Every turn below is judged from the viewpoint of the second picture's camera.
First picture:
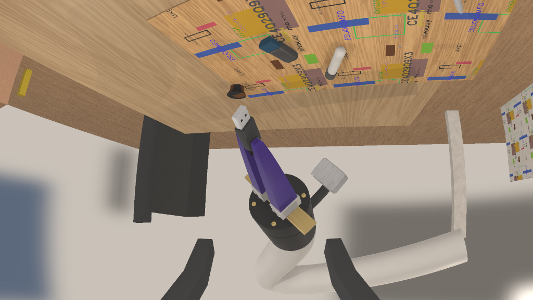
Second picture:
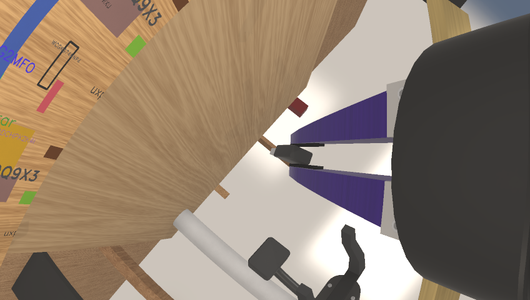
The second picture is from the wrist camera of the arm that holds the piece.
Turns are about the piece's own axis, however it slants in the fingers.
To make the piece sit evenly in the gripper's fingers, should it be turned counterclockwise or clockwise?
Counterclockwise

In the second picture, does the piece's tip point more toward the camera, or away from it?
Away

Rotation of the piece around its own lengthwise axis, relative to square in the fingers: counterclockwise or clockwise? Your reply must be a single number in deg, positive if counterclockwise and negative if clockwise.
-19
